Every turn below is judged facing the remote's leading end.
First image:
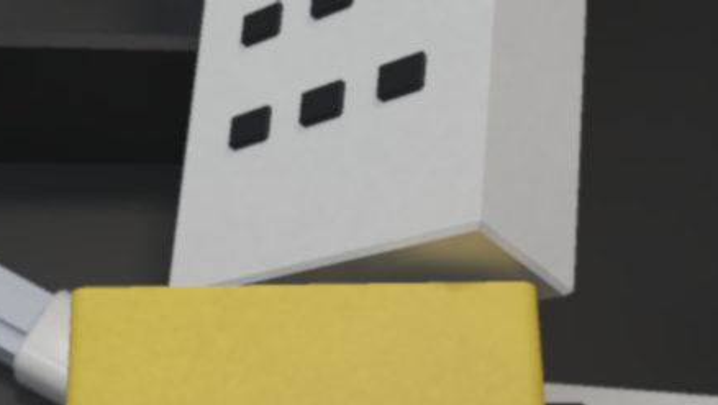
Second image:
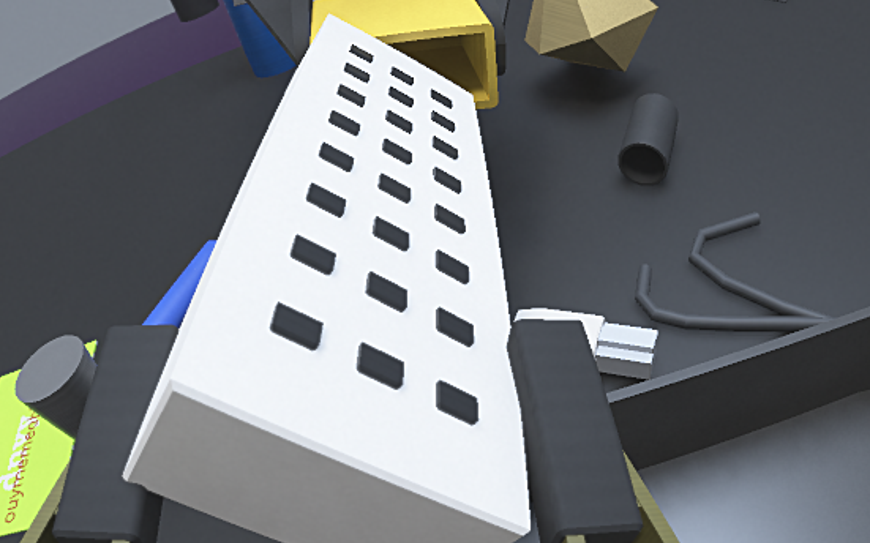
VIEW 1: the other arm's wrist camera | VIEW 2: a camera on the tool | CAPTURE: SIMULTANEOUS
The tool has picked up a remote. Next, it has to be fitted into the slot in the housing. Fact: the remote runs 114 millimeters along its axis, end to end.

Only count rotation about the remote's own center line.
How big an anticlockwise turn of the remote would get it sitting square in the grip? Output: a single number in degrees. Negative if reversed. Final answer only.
-30

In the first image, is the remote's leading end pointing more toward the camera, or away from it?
toward
